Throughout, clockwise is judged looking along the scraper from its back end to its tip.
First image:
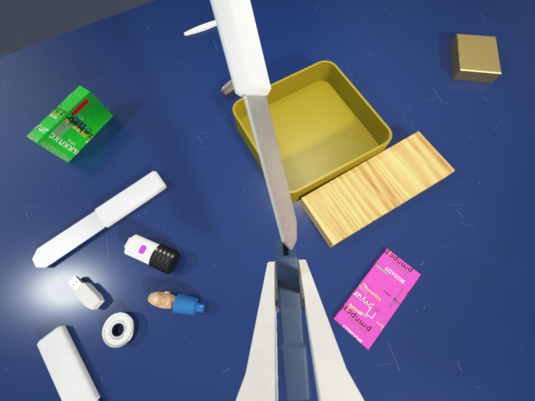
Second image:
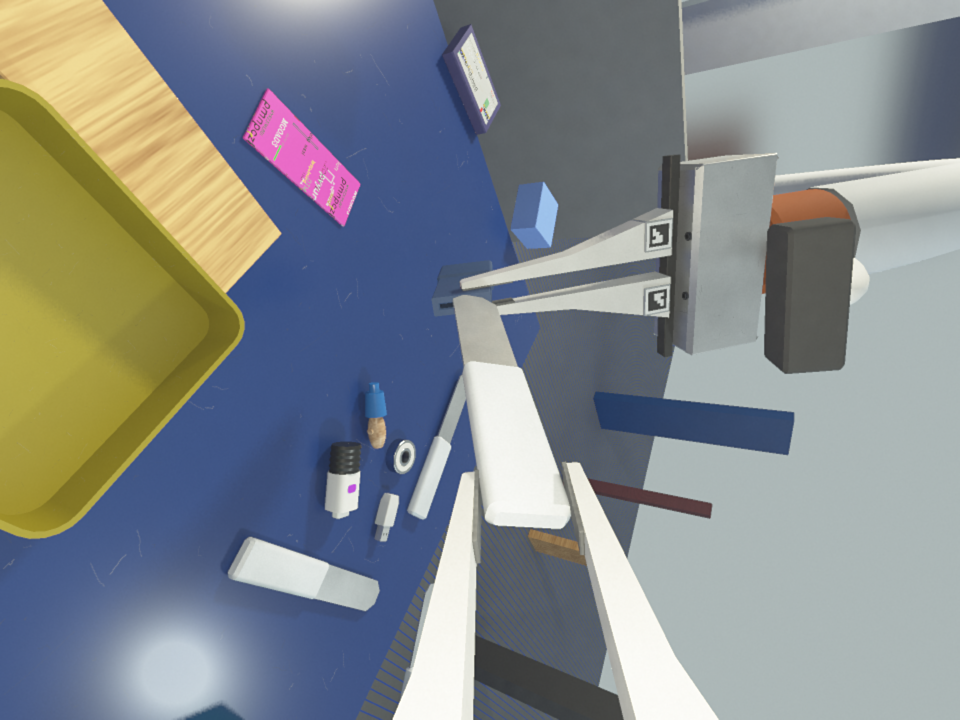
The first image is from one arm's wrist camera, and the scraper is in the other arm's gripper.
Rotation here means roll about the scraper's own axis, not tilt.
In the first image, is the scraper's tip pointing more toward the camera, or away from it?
away
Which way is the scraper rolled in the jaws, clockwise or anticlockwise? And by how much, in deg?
clockwise, 20 degrees
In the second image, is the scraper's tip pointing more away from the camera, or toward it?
away
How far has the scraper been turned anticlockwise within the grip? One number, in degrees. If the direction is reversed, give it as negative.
-20
